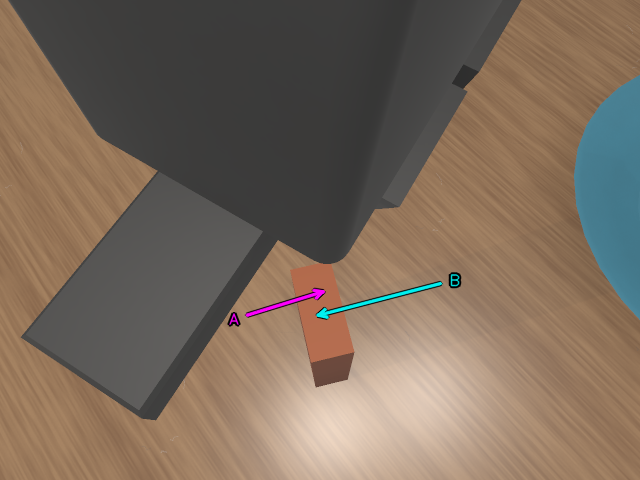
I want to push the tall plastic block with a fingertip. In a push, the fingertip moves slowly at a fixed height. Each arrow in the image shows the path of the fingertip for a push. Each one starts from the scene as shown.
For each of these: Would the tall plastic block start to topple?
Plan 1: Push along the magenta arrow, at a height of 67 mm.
Yes
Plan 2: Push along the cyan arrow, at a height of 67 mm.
Yes
